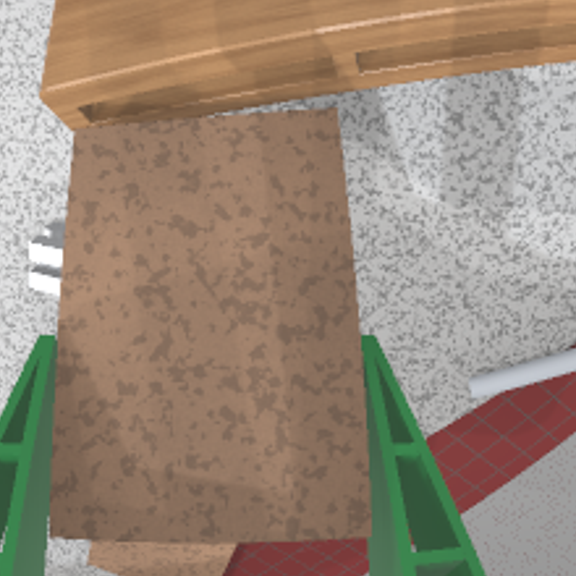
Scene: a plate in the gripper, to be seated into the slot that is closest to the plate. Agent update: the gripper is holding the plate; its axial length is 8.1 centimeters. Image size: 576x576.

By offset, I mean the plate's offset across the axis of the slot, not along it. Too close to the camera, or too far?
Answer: Too far.
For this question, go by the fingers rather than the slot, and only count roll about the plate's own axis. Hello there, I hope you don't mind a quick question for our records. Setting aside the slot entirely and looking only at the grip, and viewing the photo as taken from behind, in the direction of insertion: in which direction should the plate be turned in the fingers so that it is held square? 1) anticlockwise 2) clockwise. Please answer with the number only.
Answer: 2
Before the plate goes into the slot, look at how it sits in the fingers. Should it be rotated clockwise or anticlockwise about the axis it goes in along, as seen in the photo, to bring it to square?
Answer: It should be rotated clockwise.
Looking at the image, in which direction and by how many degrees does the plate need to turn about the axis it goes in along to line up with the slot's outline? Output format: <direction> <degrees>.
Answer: counterclockwise 11.2
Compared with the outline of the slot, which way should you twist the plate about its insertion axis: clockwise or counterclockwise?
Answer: Twist it counterclockwise.
